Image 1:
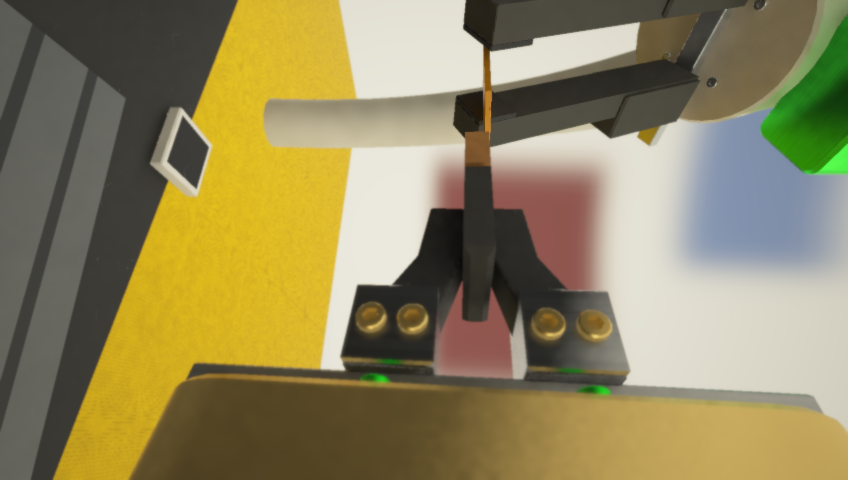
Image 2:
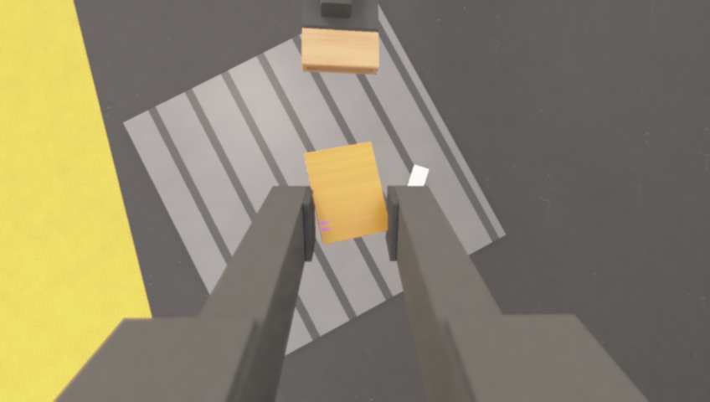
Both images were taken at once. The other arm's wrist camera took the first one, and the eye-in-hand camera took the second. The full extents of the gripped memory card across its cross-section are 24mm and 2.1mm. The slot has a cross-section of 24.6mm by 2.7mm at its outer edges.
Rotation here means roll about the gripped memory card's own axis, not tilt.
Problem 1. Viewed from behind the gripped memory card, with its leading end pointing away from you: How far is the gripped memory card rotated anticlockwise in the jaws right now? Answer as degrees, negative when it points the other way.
-8.4

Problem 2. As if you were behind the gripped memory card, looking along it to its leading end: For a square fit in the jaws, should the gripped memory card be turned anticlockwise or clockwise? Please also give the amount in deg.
Anticlockwise, 8.4°

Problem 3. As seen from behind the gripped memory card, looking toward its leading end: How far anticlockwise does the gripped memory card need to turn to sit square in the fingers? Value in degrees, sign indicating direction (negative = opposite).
+8.4

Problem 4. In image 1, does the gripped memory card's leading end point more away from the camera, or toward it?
Toward

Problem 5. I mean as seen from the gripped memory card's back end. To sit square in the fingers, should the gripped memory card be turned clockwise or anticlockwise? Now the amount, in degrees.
Anticlockwise, 8.4°
